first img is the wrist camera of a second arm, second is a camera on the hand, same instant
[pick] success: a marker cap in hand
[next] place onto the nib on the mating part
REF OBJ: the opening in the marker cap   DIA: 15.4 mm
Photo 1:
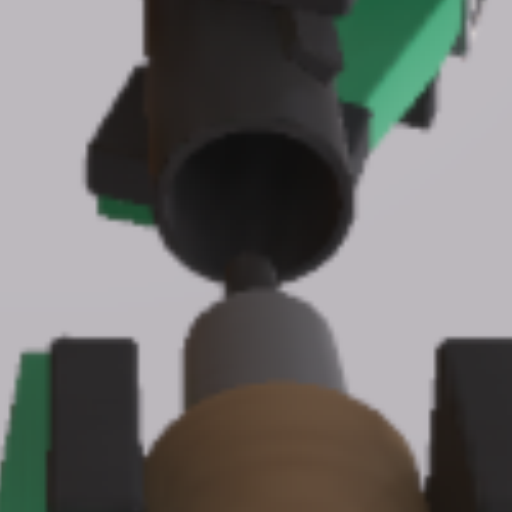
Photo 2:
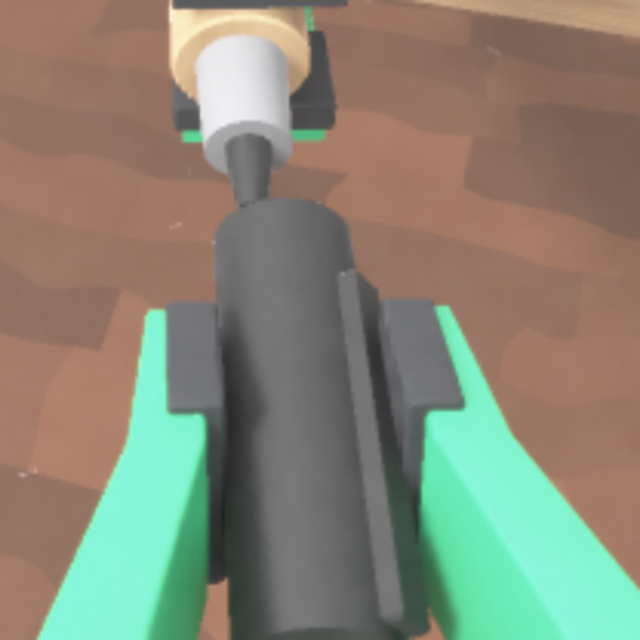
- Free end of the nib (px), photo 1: (249, 273)
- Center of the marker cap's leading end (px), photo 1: (254, 205)
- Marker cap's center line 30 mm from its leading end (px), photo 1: (232, 31)
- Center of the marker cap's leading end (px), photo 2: (281, 239)
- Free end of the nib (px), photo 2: (253, 211)
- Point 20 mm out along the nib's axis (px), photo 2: (264, 347)
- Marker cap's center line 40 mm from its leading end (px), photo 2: (310, 557)
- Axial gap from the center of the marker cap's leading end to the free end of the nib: 0.50 cm
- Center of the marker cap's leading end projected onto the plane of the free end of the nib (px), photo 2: (278, 207)
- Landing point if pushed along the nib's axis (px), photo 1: (259, 240)

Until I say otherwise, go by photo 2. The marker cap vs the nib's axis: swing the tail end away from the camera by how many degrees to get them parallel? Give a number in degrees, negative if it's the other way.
1

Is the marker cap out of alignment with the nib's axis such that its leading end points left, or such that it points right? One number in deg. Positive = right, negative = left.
0
